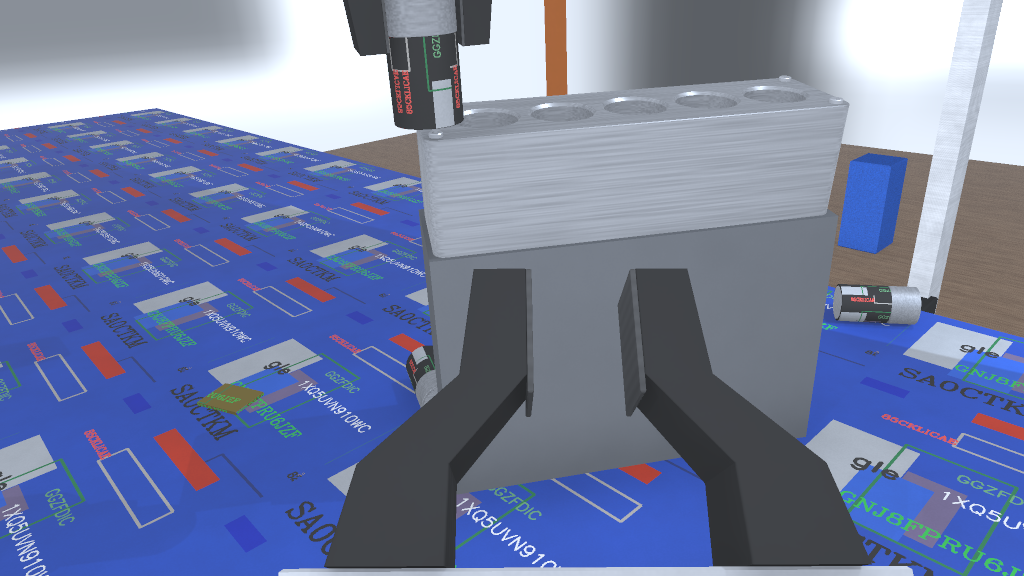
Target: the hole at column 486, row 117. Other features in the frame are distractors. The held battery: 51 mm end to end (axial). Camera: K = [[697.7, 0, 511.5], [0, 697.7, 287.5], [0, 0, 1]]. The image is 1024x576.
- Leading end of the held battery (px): [429, 122]
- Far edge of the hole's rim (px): [484, 109]
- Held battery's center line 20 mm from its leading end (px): [424, 67]
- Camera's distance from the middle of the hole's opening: 30.8 cm
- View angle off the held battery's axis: 78°
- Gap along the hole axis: 9 mm
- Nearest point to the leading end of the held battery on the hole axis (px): [485, 95]
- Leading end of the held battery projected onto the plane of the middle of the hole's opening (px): [431, 146]
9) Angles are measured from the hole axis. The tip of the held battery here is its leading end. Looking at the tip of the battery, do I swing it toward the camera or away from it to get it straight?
Away
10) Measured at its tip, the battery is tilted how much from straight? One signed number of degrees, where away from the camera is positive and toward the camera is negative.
-4°
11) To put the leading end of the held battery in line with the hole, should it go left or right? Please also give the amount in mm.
23 mm right
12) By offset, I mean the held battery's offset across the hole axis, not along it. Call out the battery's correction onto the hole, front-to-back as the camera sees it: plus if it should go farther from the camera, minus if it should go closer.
+35 mm
